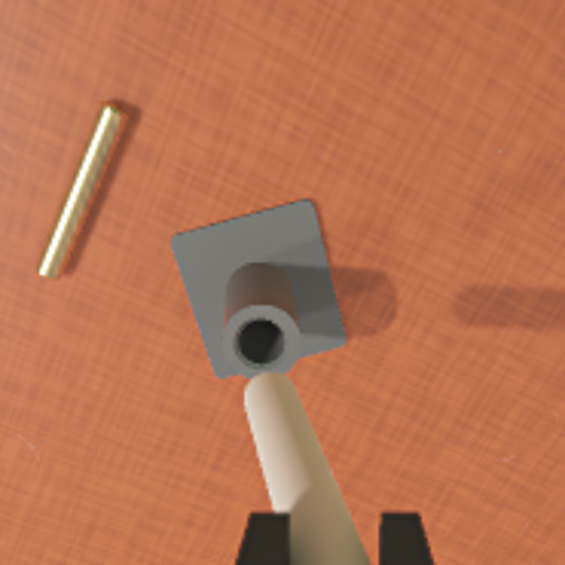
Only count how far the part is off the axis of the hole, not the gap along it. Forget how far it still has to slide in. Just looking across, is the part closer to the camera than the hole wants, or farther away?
closer

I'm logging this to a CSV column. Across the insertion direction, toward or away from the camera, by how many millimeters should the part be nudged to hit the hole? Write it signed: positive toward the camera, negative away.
-1.9

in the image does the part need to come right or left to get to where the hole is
left

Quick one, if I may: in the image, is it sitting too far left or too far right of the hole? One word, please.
right

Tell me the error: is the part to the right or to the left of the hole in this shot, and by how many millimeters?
To the right, 1.2 millimeters

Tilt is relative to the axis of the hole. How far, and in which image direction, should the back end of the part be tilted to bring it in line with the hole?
6° to the left

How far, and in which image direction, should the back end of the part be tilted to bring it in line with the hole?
6° to the left
